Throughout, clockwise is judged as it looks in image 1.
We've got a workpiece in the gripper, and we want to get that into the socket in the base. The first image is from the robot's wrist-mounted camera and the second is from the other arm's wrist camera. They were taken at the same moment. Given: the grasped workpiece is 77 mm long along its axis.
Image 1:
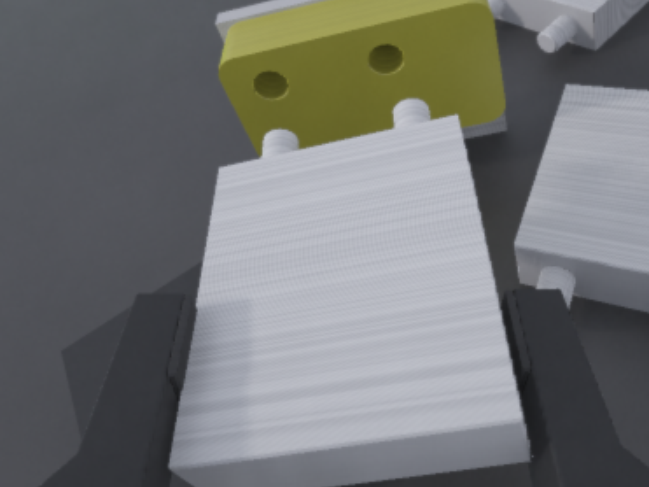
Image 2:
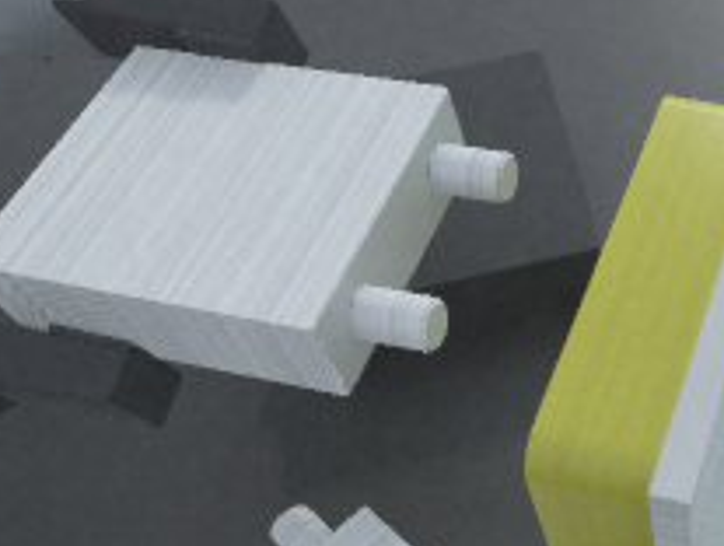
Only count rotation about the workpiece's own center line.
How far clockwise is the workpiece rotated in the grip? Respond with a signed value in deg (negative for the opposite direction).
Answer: -16
